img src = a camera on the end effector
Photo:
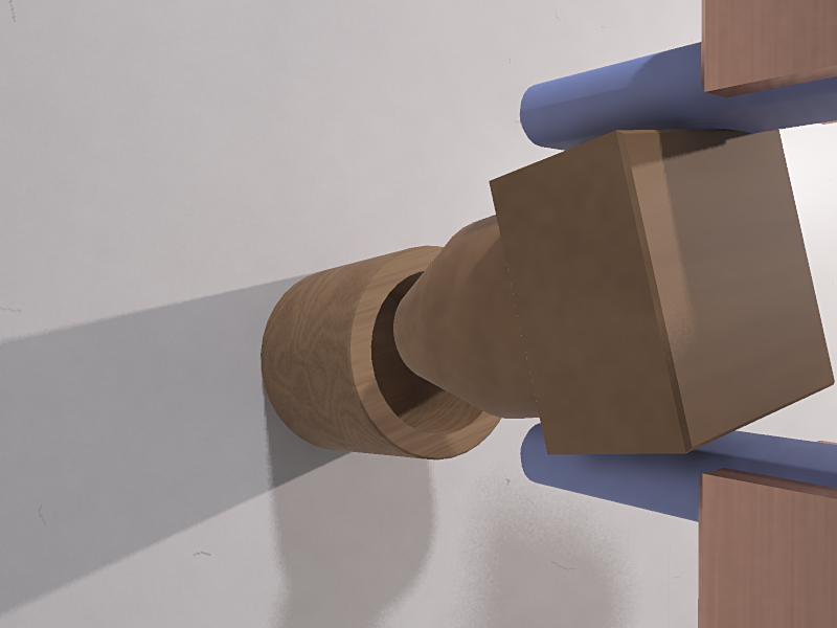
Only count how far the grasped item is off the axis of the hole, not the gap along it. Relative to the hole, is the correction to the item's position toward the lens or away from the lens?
Away from the lens
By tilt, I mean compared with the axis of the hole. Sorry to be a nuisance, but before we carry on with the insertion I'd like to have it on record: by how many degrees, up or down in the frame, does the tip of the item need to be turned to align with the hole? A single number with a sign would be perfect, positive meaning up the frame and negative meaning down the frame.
+3°
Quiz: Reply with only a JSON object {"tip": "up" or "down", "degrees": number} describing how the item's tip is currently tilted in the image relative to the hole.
{"tip": "down", "degrees": 3}
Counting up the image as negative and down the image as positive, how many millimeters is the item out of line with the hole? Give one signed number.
-3.4 mm
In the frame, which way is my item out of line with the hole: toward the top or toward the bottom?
top
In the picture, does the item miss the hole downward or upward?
It misses upward in the picture.
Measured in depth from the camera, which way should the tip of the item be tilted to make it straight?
Away from the camera
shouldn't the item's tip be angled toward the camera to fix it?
no
